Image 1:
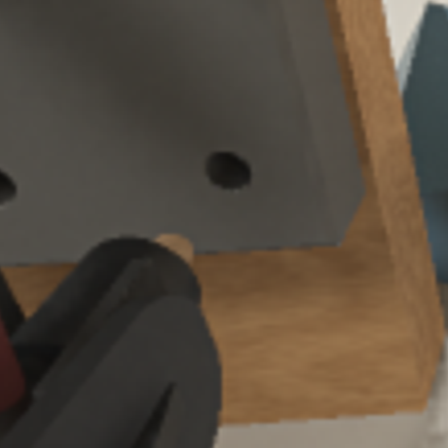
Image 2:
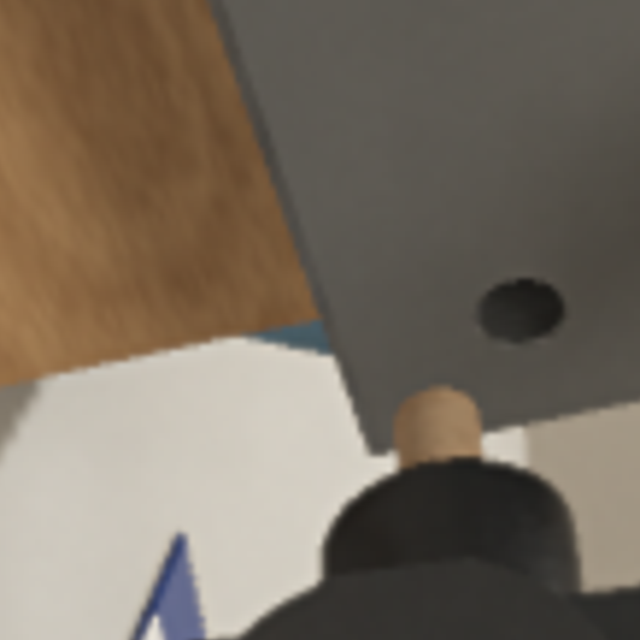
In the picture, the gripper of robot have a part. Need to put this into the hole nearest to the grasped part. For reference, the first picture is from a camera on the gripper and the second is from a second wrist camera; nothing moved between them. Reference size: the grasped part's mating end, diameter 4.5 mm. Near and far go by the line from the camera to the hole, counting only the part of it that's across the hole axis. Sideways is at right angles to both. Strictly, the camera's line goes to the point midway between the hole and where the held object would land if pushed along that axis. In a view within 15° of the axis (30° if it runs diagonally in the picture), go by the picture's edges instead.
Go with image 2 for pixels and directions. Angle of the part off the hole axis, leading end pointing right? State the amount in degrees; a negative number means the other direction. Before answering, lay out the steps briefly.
Leading end at (436, 418)
10 mm back along its center line: (454, 600)
If it were straight, that would be at (445, 606)
The difference has a component of 9.4 px right
At about 21.7 px/mm, that's 9.4 / 21.7 = 0.4 mm
Its back end leans asin(0.4 / 10) = 2° that way, so its leading end points left
=> -2

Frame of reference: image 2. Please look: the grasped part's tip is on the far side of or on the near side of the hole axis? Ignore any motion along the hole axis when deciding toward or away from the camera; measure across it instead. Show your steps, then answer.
Image 2: leading end at (436, 418), hole at (520, 314)
Image 1: leading end at (174, 250), hole at (227, 172)
Let g be the gap along the axis, d the offset away from image 2's camera, and s the offset to the right in image 2
s ≈ -5.2 mm
In image 2 it looks 4.4 mm out along the axis: 0.74 g + 0.67 d + 0.03 s = 4.4
In image 1 it looks 10.2 mm out along the axis: 0.58 g - 0.48 d - 0.66 s = 10.2
Solving: g = 9.0 mm, d = -3.2 mm
=> near side
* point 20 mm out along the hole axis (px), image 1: (152, 269)
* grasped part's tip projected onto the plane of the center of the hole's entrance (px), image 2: (429, 285)
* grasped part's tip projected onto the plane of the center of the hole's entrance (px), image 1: (205, 208)
